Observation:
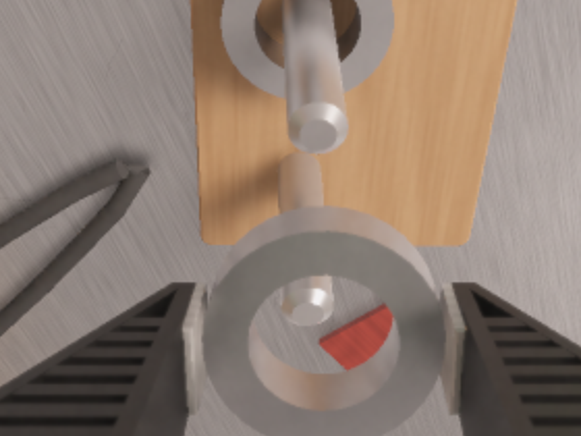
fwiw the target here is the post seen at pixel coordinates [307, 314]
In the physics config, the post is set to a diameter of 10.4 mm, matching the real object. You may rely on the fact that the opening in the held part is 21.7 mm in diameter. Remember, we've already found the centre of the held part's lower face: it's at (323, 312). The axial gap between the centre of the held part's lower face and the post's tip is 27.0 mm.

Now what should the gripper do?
Swing the held part's back end 2° right and 19° away from the camera, pivoting on its leading end. Shift the held part 26.8 mm away from the camera. Then slide it straight on.
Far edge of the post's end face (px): (308, 325)
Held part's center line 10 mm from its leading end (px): (323, 342)
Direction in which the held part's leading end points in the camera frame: [0.00, -0.35, 0.94]
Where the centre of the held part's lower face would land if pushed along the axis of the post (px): (315, 205)
